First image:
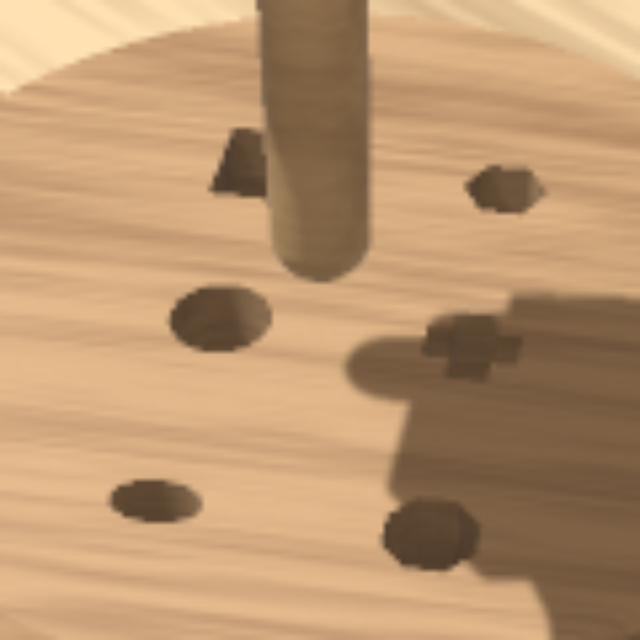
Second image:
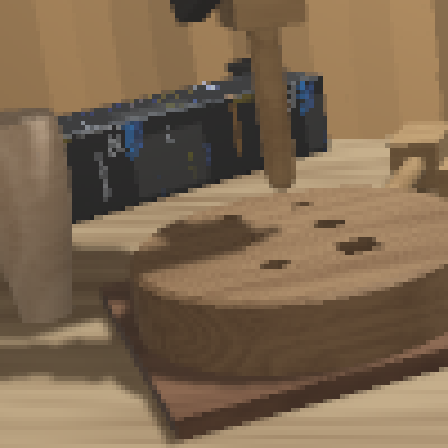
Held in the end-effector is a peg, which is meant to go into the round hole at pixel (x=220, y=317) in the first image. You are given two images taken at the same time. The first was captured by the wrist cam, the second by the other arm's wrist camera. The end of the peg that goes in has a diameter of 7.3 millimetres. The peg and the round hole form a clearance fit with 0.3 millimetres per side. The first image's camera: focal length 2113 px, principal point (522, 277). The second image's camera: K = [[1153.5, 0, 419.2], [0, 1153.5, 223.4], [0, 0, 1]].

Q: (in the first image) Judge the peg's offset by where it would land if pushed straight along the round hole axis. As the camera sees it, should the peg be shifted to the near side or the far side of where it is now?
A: the far side

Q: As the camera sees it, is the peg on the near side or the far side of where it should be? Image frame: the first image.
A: the near side
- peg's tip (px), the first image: (322, 269)
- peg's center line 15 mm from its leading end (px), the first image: (316, 102)
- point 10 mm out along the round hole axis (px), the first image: (213, 217)
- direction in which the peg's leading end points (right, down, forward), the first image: [-0.04, 0.76, 0.65]
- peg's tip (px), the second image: (282, 189)
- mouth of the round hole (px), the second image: (328, 223)
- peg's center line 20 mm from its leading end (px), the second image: (272, 106)
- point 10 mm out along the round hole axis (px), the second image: (323, 183)
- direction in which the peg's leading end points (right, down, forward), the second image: [0.08, 0.95, 0.31]
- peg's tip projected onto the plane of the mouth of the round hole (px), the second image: (287, 227)
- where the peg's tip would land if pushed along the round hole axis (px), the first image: (325, 364)
